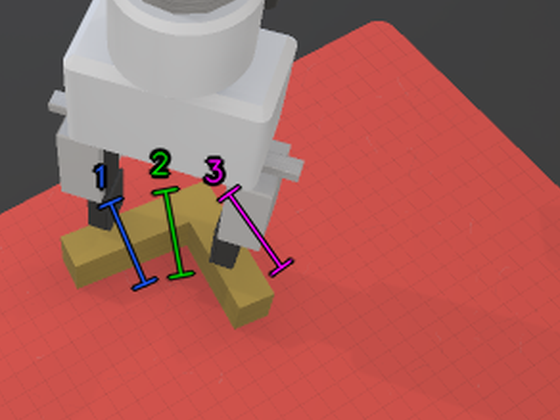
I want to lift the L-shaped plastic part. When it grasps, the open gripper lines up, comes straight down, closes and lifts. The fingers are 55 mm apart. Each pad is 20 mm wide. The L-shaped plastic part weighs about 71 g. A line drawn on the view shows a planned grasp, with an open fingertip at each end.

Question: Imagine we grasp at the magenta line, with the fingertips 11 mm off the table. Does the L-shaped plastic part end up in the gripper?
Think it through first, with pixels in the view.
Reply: Open fingertips: (229, 193) and (281, 267)
Way in: clear.
Between the pads: nothing. They close 3 mm to the side of it.
Answer: No
